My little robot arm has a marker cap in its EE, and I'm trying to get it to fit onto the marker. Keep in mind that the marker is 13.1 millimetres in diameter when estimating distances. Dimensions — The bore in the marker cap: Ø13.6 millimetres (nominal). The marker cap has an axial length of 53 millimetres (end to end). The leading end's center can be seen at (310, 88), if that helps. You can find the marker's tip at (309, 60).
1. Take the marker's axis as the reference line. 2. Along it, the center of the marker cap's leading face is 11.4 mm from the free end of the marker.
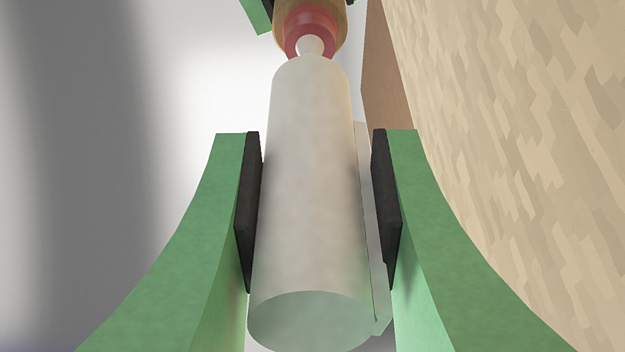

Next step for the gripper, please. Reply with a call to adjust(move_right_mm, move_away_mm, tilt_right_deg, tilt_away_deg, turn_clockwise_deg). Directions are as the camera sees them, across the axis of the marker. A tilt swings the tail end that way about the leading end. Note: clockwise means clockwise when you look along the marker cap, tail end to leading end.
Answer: adjust(0.0, 0.0, 0, 0, 0)
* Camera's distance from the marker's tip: 11.1 cm
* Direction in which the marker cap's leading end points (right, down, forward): [-0.01, -0.69, 0.73]
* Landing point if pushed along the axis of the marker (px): (309, 60)
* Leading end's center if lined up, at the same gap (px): (310, 88)
